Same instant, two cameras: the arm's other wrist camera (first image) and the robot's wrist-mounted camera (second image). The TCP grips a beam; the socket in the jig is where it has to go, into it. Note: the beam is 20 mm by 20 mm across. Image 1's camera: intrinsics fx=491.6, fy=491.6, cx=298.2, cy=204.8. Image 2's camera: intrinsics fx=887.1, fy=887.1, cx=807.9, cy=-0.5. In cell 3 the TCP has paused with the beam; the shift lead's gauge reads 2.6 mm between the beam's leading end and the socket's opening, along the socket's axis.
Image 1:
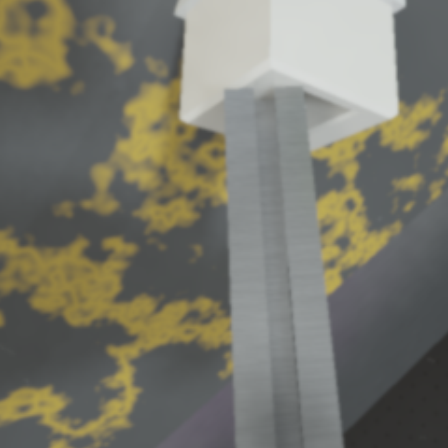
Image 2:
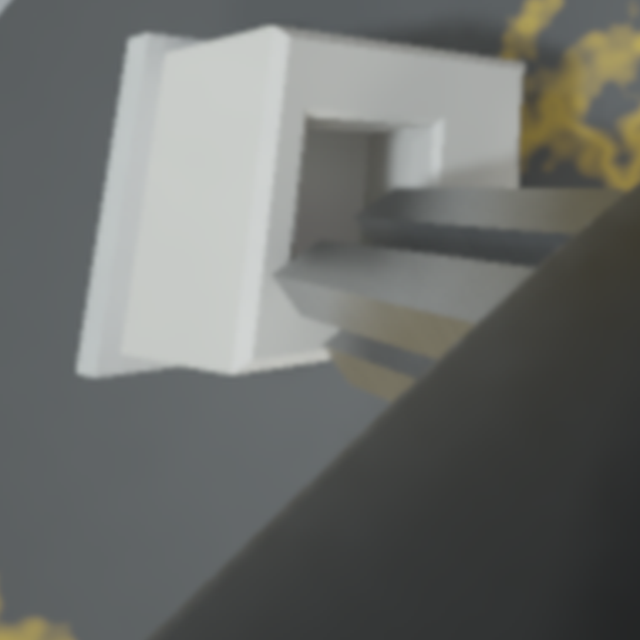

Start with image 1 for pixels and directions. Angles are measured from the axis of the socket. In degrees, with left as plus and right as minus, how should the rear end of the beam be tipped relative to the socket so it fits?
+5°
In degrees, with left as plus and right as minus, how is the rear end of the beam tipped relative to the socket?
-5°
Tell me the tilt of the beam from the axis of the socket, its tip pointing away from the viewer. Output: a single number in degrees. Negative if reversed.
9
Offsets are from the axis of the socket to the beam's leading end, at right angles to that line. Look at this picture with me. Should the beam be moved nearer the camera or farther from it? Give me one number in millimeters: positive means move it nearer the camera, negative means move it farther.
-8.6 mm
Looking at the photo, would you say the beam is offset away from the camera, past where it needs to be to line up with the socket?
No
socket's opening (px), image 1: (302, 115)
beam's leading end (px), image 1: (264, 110)
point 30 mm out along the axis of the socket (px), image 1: (303, 215)
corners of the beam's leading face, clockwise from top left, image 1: (223, 88), (303, 85), (299, 128), (229, 131)
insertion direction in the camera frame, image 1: [0.00, -0.97, 0.25]
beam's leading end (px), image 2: (374, 282)
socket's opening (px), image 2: (372, 187)
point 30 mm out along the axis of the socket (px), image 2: (496, 181)
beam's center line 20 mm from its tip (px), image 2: (432, 293)
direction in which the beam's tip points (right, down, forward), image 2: [-0.72, 0.14, 0.68]
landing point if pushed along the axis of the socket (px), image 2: (364, 281)
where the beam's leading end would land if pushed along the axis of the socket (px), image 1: (264, 101)
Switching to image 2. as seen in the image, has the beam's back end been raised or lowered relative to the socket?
it's been lowered.
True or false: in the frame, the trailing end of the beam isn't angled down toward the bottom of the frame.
False
